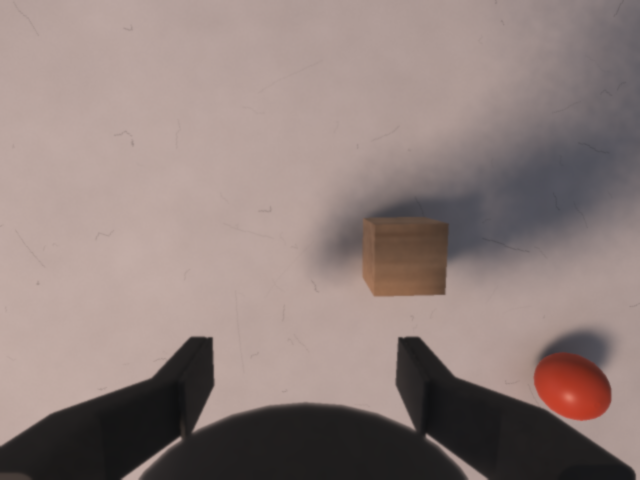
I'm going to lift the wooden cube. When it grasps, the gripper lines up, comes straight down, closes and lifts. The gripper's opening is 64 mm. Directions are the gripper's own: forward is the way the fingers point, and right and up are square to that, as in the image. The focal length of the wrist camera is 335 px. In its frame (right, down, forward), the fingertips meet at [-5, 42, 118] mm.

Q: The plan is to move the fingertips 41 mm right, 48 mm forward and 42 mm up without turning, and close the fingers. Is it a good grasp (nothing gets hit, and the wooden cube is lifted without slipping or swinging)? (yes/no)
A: yes

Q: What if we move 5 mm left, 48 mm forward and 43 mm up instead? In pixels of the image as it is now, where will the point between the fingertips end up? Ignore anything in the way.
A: [296, 224]

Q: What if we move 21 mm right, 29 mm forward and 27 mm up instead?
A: [356, 265]

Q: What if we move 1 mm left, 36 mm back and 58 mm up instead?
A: [301, 200]

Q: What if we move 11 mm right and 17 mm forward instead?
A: [334, 339]

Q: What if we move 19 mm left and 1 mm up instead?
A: [252, 357]

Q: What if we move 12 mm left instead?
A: [270, 361]

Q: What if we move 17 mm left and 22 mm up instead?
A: [255, 301]
